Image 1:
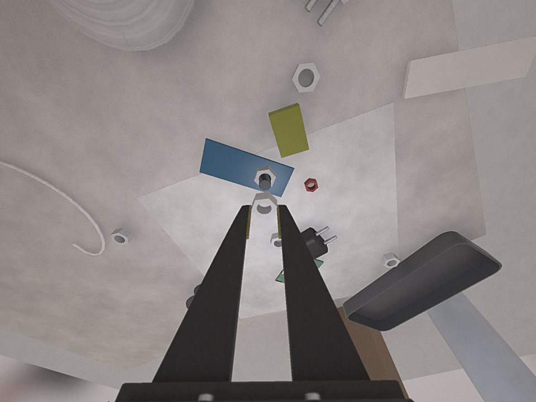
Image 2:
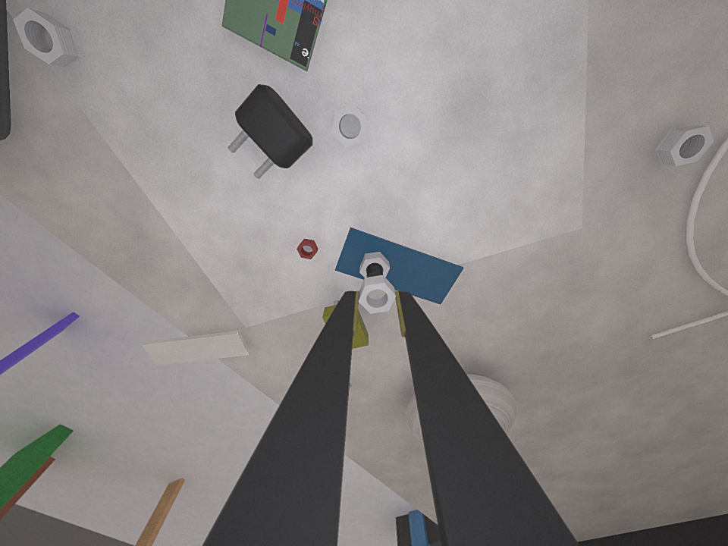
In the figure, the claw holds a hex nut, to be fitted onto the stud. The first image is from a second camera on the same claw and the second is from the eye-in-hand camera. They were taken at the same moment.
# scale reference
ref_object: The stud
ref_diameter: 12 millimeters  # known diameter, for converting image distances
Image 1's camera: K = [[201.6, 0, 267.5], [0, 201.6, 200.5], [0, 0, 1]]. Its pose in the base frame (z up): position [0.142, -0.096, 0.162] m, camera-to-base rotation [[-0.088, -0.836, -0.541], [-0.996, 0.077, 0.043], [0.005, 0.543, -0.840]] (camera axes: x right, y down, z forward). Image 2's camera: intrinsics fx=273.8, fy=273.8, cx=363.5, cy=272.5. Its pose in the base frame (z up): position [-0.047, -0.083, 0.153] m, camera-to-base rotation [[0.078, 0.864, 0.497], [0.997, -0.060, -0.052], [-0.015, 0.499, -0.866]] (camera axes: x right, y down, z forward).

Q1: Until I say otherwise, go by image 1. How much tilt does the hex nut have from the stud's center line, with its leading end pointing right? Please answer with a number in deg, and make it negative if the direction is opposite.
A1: +2
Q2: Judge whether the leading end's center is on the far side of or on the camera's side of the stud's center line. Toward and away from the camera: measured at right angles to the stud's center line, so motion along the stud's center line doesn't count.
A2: far side
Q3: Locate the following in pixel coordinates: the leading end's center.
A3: (264,201)
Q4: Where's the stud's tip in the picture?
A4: (264,185)
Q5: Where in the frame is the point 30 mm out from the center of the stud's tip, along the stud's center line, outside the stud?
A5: (264,202)
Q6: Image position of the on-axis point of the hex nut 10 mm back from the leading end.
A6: (264,208)
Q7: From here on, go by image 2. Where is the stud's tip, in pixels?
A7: (375,279)
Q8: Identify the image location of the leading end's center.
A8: (376,290)
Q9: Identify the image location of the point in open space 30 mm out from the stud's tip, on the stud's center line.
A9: (376,306)
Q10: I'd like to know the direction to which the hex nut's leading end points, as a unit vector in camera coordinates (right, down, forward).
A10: [-0.02, -0.44, 0.90]
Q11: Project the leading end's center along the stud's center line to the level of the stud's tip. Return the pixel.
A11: (375,273)
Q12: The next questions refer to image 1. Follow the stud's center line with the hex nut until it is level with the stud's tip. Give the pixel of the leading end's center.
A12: (264,189)
